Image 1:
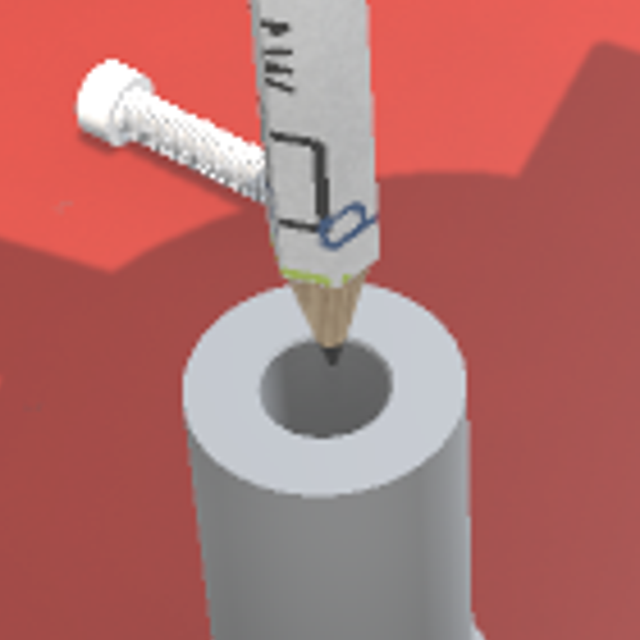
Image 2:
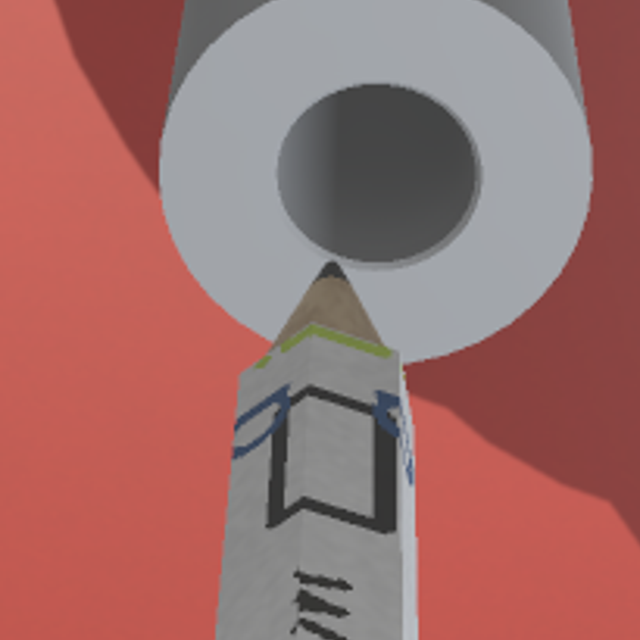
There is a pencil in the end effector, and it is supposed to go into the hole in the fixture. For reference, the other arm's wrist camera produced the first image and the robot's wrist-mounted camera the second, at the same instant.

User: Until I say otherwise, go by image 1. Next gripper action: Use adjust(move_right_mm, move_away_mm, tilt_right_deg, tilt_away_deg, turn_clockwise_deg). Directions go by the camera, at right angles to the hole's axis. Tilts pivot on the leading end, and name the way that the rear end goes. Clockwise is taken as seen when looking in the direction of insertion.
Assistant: adjust(-0.8, 3.0, 0, 0, 0)
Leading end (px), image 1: (332, 362)
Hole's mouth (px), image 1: (324, 385)
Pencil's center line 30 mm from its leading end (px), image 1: (313, 85)
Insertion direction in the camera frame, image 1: [0.02, 0.62, 0.79]
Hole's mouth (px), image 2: (376, 177)
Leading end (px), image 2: (332, 268)
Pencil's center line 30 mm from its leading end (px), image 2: (319, 616)
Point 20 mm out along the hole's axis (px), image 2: (375, 370)
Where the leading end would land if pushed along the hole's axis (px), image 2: (334, 213)
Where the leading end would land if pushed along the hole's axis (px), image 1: (336, 413)
